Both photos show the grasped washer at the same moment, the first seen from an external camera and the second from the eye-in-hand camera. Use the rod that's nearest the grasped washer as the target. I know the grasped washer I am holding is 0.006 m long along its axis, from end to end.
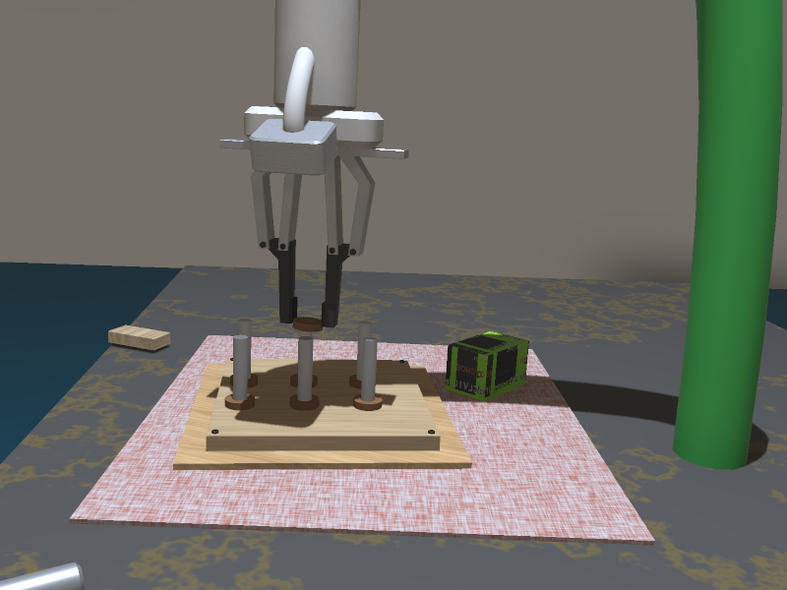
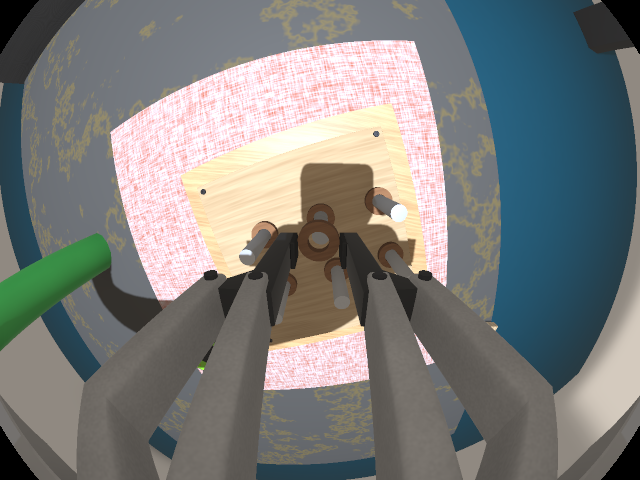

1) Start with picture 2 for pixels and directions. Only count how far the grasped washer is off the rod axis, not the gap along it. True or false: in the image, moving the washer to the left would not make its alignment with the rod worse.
False

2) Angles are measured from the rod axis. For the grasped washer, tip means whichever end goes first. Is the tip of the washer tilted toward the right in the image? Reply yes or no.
yes

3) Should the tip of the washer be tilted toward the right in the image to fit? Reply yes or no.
no
